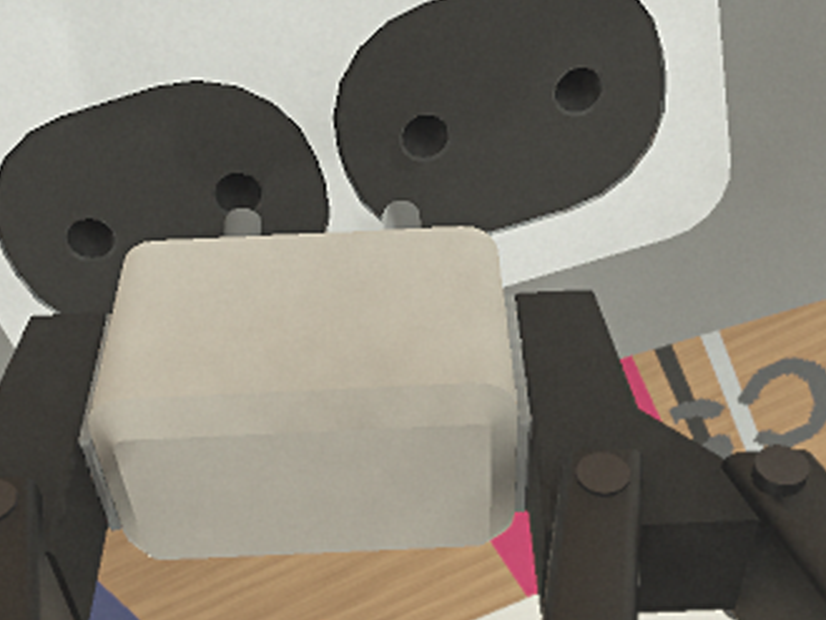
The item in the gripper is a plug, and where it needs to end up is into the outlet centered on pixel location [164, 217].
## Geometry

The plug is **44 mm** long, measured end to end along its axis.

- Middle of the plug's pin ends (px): (322, 216)
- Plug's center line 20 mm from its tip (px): (317, 327)
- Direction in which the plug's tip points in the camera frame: [-0.02, -0.72, 0.69]
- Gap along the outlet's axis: 4.0 mm
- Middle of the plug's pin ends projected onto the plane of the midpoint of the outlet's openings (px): (319, 199)
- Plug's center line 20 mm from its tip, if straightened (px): (338, 313)
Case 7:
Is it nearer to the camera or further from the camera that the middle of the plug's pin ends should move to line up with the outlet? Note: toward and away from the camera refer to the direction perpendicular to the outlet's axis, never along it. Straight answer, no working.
Further
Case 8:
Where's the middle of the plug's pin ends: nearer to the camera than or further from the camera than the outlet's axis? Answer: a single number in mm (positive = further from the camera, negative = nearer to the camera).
-1.5
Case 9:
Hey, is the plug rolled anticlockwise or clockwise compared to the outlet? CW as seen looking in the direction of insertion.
Clockwise
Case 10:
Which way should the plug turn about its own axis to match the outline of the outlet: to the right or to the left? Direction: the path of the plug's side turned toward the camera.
Left
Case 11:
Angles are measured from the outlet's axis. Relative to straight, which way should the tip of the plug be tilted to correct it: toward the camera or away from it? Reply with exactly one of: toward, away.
away
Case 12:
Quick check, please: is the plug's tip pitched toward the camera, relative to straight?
Yes
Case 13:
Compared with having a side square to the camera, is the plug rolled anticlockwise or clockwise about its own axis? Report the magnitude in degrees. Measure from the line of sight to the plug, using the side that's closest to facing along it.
7 degrees anticlockwise
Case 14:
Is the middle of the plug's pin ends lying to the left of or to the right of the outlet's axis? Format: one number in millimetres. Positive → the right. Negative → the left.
+19.0
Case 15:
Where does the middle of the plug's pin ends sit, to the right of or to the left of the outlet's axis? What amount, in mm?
19.0 mm right
